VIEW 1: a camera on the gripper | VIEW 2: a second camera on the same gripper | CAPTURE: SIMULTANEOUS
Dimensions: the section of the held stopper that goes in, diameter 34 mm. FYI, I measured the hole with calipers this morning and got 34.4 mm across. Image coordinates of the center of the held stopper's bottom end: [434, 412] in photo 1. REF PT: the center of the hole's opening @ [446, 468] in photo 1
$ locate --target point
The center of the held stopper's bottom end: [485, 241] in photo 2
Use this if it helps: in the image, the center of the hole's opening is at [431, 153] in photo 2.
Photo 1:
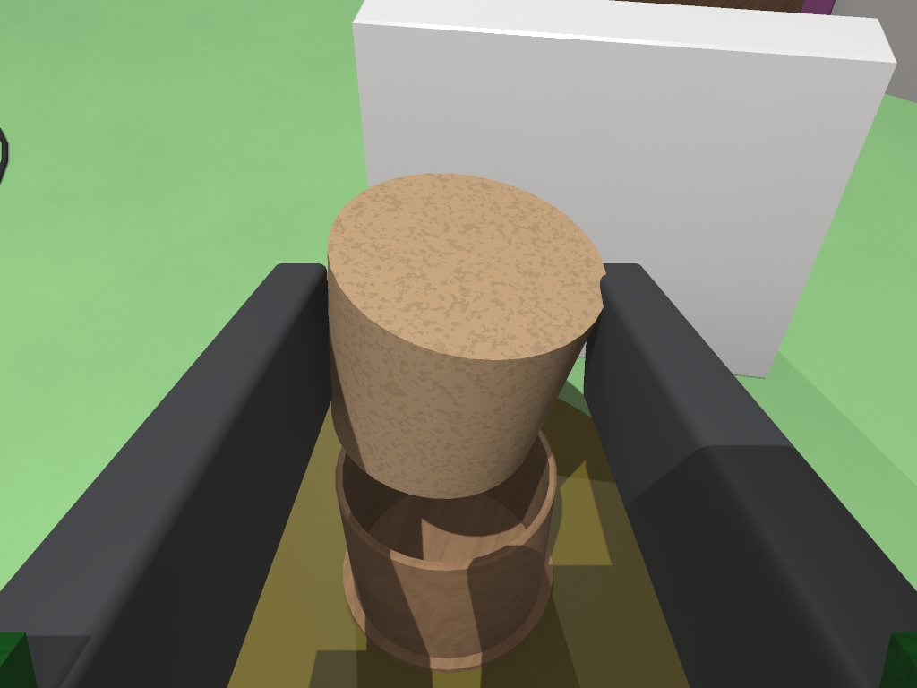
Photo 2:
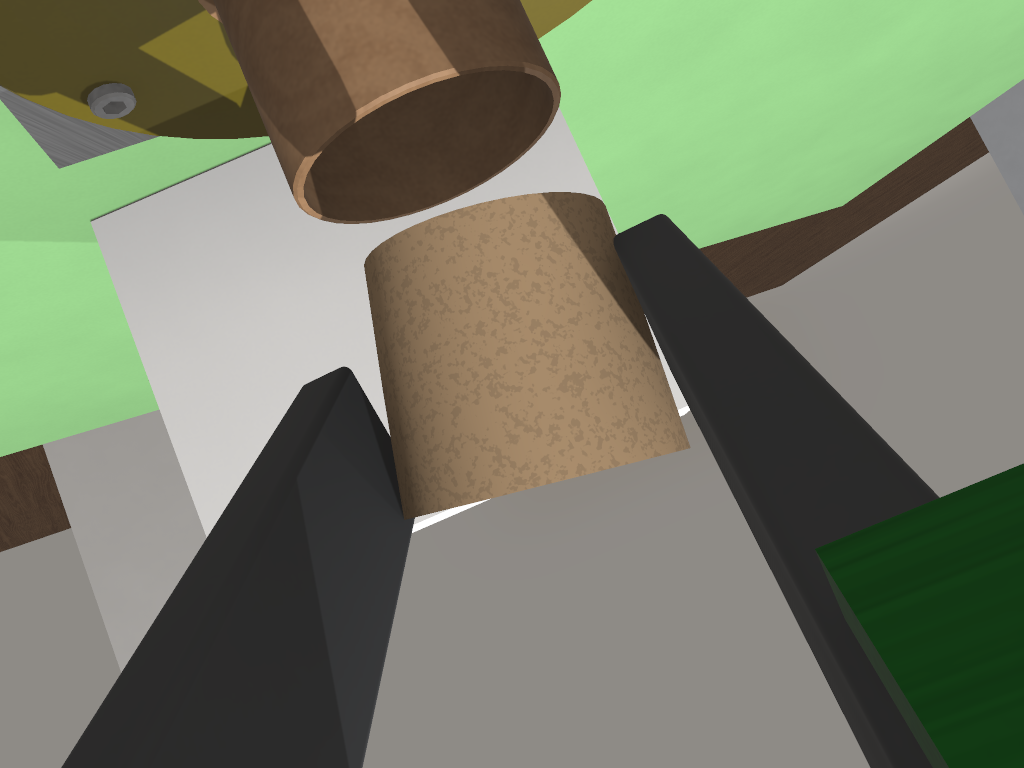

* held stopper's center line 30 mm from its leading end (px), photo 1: [467, 265]
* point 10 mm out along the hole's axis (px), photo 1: [445, 431]
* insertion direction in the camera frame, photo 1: [0.00, 0.69, 0.73]
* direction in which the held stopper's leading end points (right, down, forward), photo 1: [-0.17, 0.69, 0.71]
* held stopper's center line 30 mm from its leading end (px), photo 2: [543, 470]
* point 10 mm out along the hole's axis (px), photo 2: [461, 221]
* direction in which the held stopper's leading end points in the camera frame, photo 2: [-0.24, -0.96, 0.11]
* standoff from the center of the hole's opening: 13.4 mm
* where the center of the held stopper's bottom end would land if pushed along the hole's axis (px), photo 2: [445, 149]
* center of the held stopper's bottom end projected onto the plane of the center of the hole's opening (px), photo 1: [435, 462]
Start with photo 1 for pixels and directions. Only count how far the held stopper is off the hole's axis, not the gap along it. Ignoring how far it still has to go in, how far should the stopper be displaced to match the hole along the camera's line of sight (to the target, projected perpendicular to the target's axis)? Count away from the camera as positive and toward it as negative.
-1.1 mm
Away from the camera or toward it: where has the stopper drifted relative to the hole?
Away from it
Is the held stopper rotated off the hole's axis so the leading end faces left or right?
left
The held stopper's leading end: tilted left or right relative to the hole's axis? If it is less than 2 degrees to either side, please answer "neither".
left
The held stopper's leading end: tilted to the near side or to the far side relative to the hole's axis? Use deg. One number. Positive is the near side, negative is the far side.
0
